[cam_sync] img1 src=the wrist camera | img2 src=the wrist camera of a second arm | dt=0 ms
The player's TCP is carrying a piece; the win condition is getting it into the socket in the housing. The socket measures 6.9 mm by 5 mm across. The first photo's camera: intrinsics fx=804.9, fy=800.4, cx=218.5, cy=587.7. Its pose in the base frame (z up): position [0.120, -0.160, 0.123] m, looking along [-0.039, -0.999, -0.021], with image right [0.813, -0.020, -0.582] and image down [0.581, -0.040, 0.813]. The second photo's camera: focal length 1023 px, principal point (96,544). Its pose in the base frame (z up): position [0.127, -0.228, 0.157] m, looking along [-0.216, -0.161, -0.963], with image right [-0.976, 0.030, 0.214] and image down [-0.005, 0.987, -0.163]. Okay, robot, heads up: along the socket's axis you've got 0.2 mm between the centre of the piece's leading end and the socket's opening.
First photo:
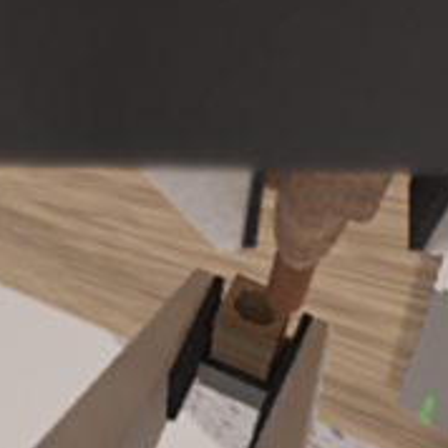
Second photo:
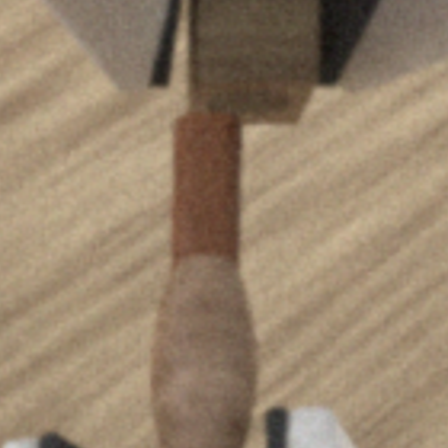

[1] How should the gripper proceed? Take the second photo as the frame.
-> Turn the piece 4 deg clockwise, as seen from its rear end. Shift the piece 3.6 mm right and 2.4 mm to the near side. Then slide it straight in.
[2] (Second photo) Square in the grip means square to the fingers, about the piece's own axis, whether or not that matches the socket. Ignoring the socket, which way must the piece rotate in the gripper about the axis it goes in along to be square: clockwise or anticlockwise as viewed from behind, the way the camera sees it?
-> anticlockwise
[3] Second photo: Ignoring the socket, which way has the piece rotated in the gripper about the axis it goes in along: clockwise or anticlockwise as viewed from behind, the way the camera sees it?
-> clockwise
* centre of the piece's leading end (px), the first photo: (283,299)
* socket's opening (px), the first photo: (256,307)
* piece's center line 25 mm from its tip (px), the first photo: (317,191)
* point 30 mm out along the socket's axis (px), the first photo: (284,175)
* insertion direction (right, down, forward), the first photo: [-0.06, 0.15, 0.99]
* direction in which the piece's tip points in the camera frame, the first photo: [-0.08, 0.16, 0.98]
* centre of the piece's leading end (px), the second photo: (208,121)
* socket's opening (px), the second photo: (250,103)
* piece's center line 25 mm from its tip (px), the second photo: (203,407)
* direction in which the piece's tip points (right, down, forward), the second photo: [0.02, -1.00, 0.01]
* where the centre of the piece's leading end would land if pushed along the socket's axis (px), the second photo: (208,118)
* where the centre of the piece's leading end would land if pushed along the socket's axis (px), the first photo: (283,299)
